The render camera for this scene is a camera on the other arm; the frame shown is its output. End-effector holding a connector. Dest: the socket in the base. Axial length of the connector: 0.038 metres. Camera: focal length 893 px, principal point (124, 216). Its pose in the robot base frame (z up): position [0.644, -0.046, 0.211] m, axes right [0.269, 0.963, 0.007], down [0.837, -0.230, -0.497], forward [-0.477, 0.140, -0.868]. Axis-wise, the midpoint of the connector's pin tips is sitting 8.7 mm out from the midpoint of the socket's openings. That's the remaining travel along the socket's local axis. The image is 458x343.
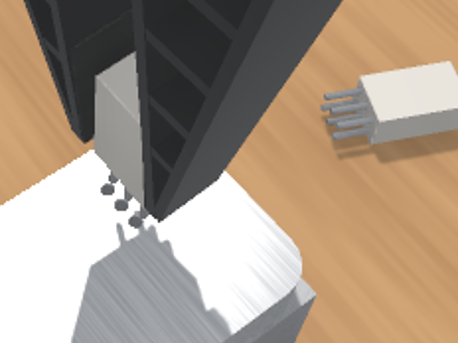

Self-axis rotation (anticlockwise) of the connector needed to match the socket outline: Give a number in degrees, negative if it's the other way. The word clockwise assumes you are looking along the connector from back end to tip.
-1
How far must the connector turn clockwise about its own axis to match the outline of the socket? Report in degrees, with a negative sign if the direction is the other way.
1
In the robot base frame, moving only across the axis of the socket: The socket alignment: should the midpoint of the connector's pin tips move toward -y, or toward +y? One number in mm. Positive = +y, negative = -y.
-0.5
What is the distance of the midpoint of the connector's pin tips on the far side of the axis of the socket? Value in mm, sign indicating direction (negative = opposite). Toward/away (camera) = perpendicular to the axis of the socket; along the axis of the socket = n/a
-3.0
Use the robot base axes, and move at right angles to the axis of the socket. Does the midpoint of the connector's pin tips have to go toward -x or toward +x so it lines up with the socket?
-x
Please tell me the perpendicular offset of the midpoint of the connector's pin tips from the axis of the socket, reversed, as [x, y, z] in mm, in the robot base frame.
[-3.3, -0.5, 0.0]
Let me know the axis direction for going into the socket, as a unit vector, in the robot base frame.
[0.00, 0.00, -1.00]
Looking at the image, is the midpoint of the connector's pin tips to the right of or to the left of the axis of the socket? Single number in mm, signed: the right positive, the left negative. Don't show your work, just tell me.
1.5
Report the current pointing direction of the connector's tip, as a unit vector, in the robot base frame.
[-0.09, -0.01, -1.00]
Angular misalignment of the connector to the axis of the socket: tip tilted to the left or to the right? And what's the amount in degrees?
left, 2°
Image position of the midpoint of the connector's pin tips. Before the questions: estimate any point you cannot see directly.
(137, 190)
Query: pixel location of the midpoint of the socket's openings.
(130, 199)
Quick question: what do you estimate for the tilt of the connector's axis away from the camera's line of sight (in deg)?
27°
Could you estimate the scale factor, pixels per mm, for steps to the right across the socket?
4.5
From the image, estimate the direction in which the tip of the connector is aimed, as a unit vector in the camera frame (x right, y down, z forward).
[-0.04, 0.42, 0.91]
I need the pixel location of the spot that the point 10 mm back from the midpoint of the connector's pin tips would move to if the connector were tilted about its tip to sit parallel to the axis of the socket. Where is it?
(139, 164)
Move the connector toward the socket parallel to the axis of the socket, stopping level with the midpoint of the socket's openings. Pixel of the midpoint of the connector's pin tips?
(137, 211)
